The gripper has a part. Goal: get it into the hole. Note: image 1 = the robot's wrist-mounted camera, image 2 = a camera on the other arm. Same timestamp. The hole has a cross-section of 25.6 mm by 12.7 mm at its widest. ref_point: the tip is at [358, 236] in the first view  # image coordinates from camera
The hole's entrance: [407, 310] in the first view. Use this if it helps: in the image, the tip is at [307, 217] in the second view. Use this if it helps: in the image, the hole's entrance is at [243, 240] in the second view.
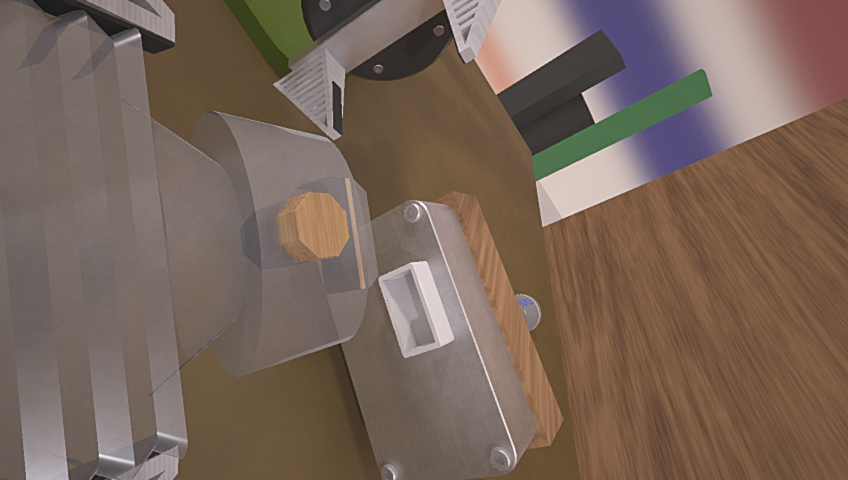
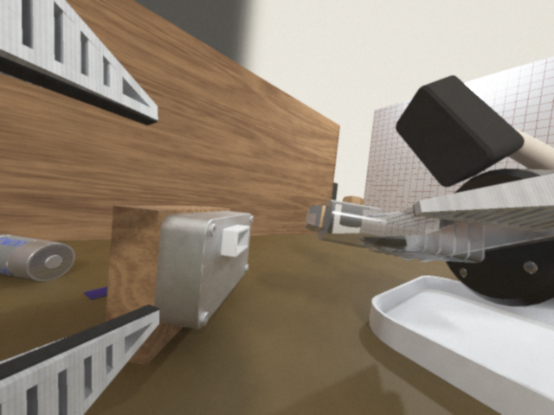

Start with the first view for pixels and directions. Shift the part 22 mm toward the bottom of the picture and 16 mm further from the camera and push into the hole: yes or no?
No. Swing the part's rear end 4 degrees nearer to the camera, pivoting on its tip. Twist it 13 degrees anticlockwise, as seen from its rear end. Then make that move, and push it straight in.
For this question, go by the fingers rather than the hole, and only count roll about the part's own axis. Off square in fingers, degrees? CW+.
-9°
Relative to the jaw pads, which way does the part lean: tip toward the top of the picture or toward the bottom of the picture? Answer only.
Up
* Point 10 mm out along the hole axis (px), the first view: [390, 315]
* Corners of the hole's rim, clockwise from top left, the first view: [382, 281], [410, 268], [435, 342], [405, 352]
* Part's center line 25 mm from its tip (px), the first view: [263, 240]
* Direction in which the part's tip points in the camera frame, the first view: [0.56, -0.04, 0.83]
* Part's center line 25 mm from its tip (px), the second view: [351, 225]
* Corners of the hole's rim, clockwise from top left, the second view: [238, 233], [248, 228], [247, 245], [236, 253]
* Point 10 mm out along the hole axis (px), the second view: [257, 241]
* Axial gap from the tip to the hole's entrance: 40 mm
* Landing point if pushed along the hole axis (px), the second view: [238, 210]
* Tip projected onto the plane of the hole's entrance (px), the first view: [439, 236]
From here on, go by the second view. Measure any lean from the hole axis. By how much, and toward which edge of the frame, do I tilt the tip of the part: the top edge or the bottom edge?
4° toward the bottom edge
